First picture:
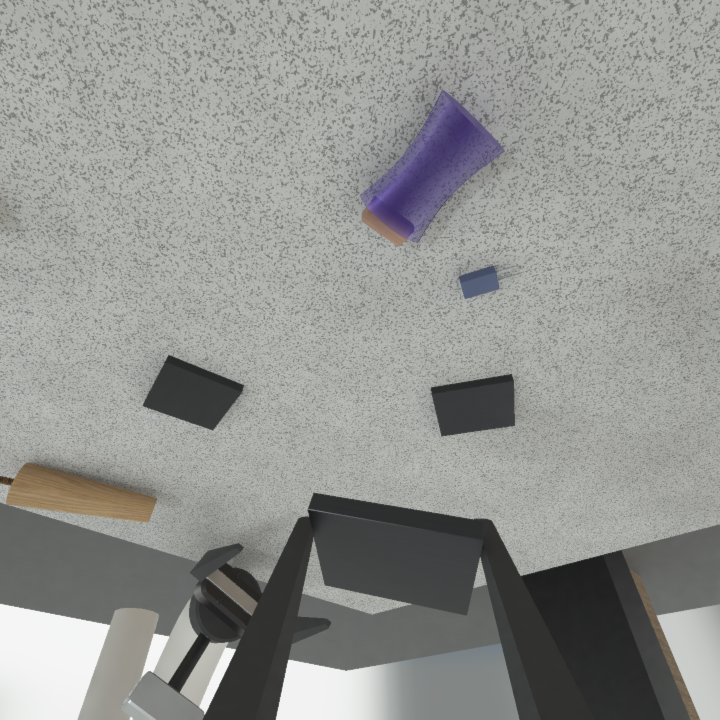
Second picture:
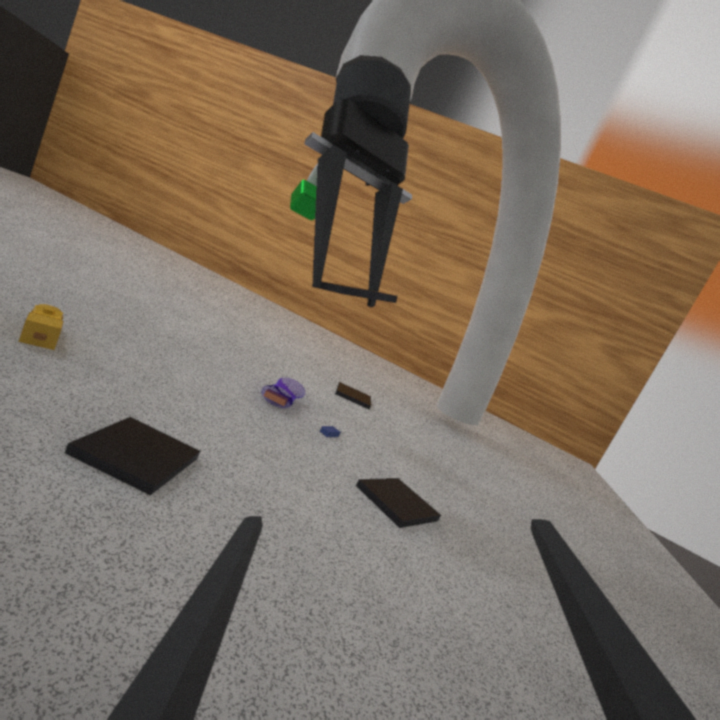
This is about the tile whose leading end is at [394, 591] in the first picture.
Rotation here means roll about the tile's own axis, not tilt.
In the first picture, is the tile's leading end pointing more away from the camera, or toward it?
away
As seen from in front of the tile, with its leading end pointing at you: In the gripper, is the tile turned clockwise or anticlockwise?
anticlockwise
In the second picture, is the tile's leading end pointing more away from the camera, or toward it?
toward
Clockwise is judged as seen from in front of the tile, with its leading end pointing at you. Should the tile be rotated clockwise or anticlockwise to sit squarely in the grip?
clockwise
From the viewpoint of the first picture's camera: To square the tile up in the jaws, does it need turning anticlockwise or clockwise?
anticlockwise
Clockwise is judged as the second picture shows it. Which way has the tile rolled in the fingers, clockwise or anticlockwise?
anticlockwise
